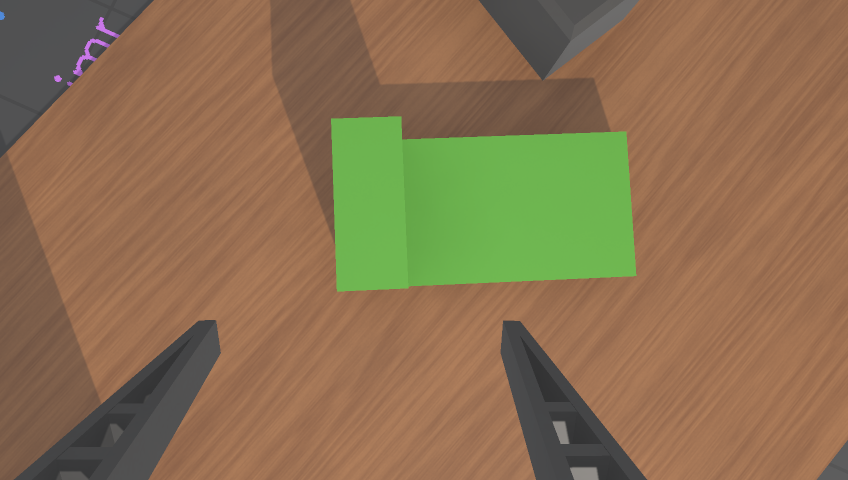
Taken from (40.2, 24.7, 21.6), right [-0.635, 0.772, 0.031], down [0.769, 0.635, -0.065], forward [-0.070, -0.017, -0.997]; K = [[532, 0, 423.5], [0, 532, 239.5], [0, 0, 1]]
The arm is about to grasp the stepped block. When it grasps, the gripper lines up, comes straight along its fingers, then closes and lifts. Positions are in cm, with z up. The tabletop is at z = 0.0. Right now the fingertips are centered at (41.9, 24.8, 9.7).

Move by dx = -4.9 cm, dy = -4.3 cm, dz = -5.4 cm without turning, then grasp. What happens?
It's held firmly, and lifts cleanly.

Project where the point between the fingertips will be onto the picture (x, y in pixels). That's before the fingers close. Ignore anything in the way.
(371, 116)

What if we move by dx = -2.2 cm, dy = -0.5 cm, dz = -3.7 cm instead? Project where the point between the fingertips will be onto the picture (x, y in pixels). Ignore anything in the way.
(407, 251)

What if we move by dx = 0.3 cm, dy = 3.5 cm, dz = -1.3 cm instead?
(469, 430)

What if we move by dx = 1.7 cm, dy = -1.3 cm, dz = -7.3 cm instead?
(319, 325)

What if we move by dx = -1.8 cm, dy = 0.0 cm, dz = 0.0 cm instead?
(412, 274)

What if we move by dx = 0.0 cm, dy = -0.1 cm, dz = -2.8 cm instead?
(366, 321)

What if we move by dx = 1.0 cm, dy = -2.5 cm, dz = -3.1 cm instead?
(278, 292)

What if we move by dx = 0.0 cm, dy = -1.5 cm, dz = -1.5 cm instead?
(319, 290)

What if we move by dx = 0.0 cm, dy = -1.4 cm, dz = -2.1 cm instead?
(325, 291)
